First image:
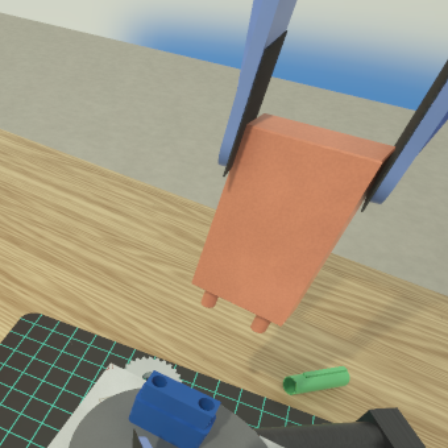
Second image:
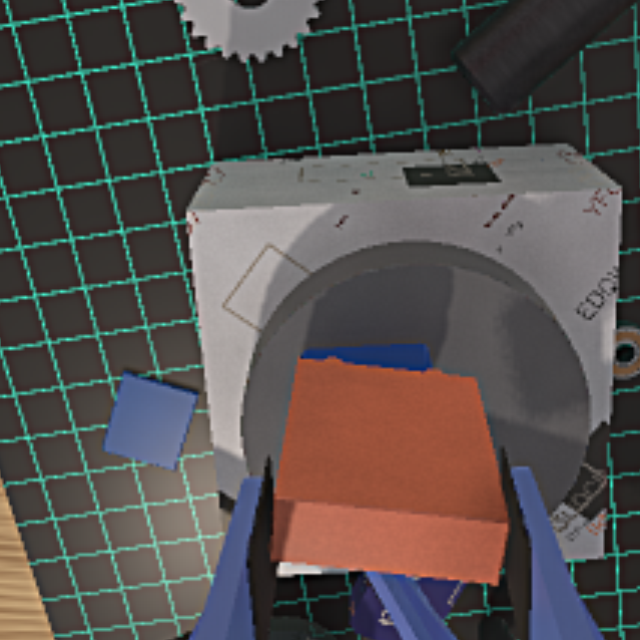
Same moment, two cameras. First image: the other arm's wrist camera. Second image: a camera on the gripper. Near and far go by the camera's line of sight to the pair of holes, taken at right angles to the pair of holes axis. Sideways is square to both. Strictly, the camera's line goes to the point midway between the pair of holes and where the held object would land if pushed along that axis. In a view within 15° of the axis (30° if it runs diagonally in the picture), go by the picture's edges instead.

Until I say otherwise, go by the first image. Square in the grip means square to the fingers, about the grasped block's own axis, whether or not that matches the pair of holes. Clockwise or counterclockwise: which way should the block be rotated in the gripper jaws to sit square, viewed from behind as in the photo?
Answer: Counterclockwise

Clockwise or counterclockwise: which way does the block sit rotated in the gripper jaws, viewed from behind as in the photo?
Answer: Clockwise

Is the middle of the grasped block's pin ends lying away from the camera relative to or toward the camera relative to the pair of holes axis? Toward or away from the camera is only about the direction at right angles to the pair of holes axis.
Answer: Away

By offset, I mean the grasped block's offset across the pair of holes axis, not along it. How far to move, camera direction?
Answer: 23 mm toward the camera.

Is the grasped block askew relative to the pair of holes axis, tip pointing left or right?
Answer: Right

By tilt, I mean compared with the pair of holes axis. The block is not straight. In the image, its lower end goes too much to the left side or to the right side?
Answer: right

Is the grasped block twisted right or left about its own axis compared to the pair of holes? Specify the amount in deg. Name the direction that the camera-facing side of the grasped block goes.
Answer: 9.4° left
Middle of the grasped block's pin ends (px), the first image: (231,316)
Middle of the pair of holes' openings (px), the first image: (182,392)
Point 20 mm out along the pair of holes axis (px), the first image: (196,364)
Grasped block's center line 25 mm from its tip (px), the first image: (256,265)
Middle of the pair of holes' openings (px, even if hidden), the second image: (369,413)
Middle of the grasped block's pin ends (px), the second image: (382,374)
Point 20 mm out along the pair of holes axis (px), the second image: (372,447)
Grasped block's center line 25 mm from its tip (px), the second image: (384,423)
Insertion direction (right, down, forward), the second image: [-0.02, -0.38, 0.93]
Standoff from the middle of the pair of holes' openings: 30 mm
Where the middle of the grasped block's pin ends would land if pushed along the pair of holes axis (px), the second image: (377,328)
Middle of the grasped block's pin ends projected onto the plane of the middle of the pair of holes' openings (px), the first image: (207,363)

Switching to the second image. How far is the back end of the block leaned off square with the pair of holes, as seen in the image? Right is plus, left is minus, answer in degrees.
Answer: -2.1°

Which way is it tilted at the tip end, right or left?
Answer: right

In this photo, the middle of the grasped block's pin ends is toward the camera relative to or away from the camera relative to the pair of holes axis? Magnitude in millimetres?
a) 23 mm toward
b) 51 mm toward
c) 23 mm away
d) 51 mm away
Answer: a

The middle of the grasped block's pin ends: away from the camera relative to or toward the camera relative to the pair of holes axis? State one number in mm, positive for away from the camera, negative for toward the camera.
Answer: -23
